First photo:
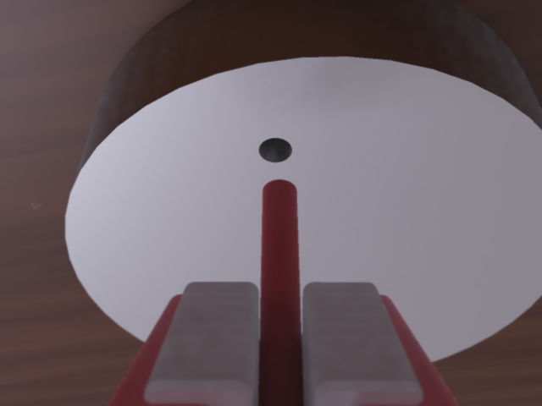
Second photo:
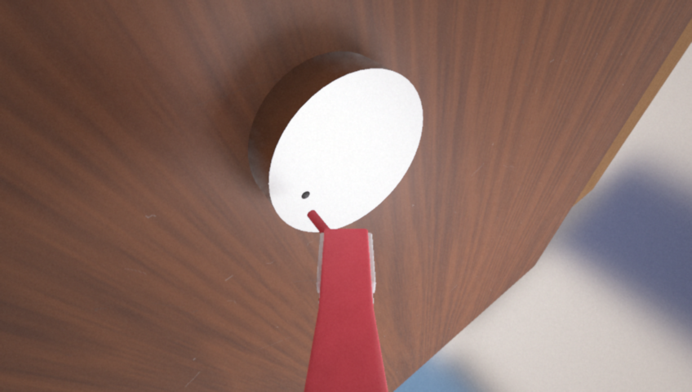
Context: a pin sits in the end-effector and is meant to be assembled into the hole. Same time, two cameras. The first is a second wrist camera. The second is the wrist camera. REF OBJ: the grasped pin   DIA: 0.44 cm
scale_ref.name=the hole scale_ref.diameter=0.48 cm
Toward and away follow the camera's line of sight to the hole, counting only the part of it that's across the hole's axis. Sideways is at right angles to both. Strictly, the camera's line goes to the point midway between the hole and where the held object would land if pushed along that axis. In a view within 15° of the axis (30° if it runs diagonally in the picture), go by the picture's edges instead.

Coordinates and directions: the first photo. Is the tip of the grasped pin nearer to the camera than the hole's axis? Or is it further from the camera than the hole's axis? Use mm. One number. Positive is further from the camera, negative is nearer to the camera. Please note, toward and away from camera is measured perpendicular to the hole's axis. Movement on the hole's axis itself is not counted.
-3.7
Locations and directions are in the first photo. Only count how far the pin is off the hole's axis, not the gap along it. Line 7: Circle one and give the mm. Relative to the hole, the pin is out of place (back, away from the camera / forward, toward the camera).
Forward, toward the camera, 3.7 mm
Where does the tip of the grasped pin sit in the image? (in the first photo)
(279, 191)
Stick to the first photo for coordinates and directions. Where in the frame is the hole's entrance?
(275, 150)
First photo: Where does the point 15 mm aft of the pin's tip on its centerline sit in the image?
(280, 290)
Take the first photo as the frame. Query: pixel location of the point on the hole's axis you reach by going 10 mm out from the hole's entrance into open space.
(275, 201)
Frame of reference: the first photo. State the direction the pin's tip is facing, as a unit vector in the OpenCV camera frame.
[0.01, -0.73, 0.69]
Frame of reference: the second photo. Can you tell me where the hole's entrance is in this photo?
(305, 195)
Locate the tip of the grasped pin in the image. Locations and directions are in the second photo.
(311, 213)
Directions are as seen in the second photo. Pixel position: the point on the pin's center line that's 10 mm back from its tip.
(323, 228)
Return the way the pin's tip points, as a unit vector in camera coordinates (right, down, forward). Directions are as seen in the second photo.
[-0.56, -0.58, 0.60]
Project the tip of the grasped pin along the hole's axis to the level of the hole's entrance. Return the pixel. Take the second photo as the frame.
(298, 197)
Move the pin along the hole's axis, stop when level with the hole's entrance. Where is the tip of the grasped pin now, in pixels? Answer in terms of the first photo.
(279, 130)
